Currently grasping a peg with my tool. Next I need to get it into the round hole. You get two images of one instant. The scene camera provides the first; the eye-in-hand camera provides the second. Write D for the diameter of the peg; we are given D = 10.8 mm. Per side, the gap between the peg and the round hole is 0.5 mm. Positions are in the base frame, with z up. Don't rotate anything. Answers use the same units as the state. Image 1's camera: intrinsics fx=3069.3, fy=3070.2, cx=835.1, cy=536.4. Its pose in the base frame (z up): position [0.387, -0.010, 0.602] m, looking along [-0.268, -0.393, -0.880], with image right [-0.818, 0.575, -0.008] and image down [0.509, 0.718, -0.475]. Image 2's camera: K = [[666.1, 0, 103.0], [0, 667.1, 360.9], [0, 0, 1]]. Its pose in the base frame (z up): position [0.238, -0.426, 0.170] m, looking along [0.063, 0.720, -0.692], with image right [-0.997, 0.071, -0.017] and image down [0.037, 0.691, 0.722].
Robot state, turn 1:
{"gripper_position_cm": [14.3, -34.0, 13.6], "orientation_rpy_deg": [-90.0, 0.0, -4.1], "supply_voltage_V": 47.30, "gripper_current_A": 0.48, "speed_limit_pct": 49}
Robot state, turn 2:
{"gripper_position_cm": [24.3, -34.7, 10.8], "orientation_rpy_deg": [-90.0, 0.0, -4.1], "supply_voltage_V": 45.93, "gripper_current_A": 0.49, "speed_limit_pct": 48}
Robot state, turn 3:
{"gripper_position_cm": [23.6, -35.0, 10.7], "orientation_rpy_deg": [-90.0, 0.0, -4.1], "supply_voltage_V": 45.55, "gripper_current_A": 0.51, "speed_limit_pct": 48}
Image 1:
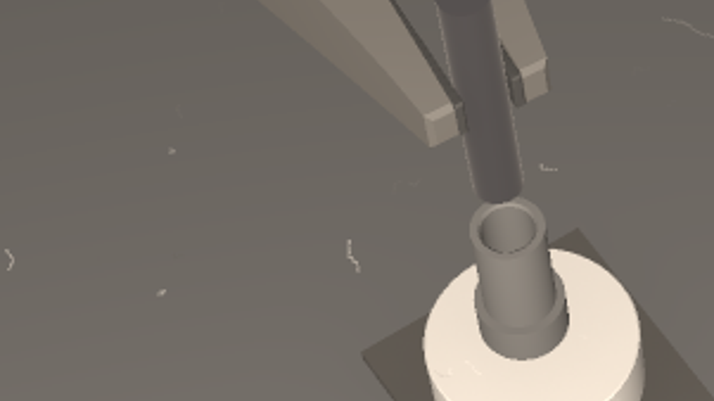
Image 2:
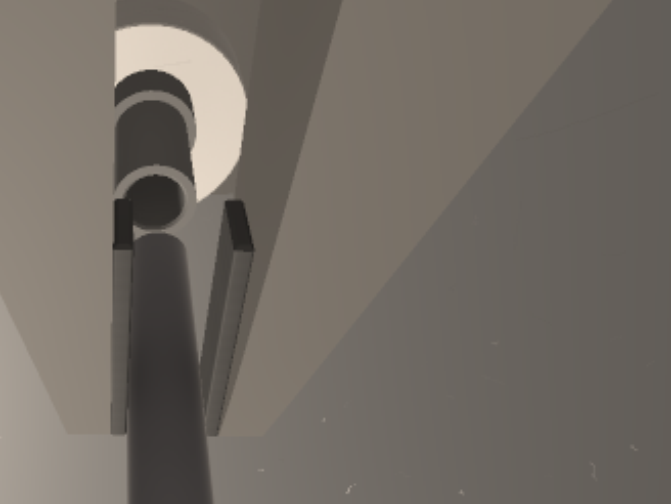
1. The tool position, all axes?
[23.6, -35.0, 10.7]
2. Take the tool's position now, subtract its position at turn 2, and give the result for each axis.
[-0.7, -0.3, -0.1]
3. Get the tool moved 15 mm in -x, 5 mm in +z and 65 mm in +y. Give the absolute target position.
[22.1, -28.5, 11.2]
